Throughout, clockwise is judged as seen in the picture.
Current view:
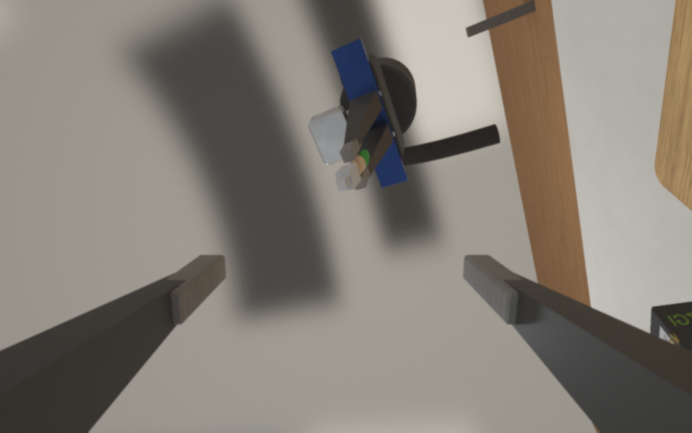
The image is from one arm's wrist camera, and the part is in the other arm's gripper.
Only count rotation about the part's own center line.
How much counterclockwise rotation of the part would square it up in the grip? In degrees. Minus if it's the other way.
4
